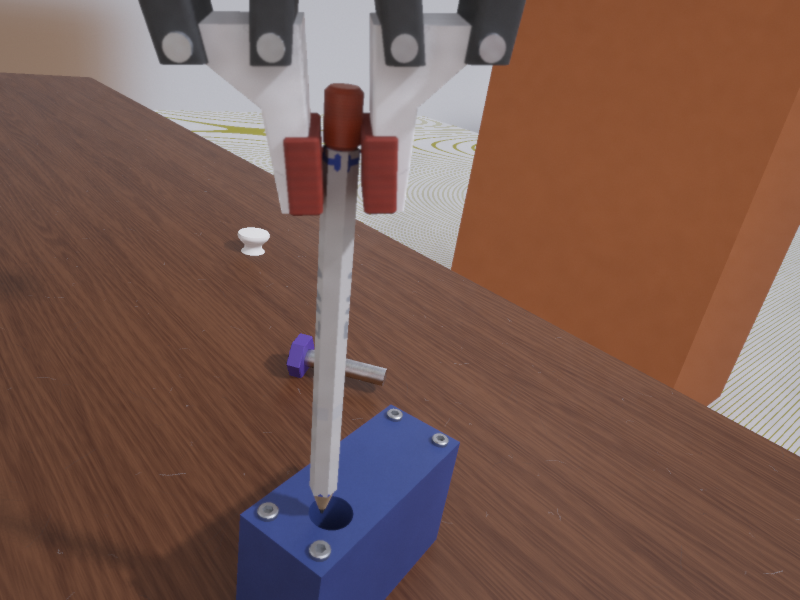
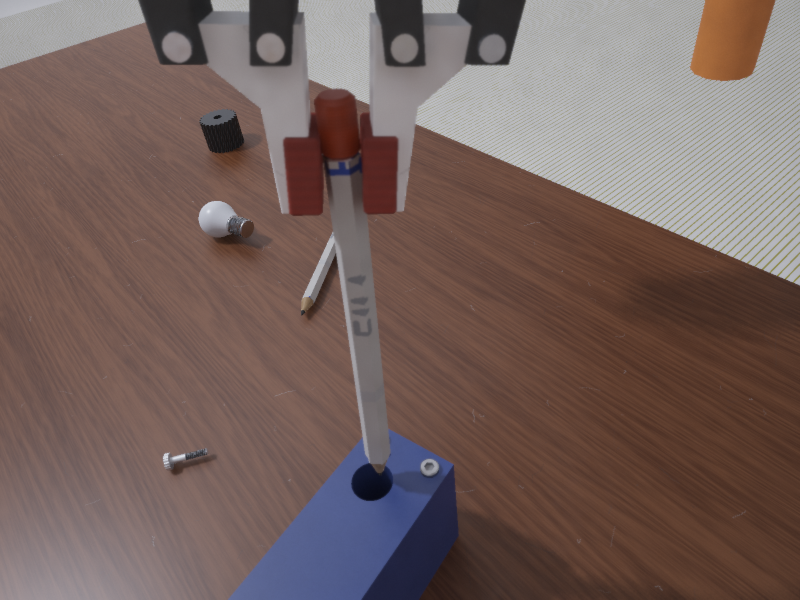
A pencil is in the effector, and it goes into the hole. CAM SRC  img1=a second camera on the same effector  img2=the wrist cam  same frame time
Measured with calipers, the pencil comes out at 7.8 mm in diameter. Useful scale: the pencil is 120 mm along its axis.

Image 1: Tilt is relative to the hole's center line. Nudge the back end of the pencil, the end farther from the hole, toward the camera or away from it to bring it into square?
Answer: Away from it
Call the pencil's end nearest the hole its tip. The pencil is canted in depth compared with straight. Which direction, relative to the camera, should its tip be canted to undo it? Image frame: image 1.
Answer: Toward the camera
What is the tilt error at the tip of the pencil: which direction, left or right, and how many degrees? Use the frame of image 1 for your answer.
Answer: Right, 3°
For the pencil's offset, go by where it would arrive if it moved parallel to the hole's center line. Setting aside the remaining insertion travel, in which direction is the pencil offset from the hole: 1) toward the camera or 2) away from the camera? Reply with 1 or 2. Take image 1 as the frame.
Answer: 1
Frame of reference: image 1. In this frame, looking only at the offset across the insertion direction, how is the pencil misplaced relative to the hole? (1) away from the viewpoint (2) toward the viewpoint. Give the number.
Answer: 2
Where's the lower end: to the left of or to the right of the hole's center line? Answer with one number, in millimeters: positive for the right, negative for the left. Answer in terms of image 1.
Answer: -2.7
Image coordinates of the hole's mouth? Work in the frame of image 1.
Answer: x=331, y=512
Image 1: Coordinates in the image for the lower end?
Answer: x=321, y=512
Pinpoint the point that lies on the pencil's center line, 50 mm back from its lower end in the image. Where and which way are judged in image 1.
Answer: x=329, y=375
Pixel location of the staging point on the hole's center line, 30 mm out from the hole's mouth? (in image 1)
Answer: x=342, y=432
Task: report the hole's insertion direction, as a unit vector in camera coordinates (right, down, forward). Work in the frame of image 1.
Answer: [-0.15, 0.90, 0.42]
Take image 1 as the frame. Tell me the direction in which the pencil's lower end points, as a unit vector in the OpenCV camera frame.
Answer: [-0.10, 0.87, 0.48]
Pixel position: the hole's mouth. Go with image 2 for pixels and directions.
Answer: x=372, y=481
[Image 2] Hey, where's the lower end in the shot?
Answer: x=380, y=474
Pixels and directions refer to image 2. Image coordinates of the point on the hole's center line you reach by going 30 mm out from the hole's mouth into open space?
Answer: x=357, y=425
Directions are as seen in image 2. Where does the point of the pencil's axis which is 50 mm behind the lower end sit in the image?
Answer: x=366, y=361
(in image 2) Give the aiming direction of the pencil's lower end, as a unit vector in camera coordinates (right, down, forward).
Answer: [0.06, 0.78, 0.62]
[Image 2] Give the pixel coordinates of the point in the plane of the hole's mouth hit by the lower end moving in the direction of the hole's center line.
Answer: x=380, y=476
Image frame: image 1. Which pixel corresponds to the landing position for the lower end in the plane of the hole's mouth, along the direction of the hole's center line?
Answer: x=321, y=515
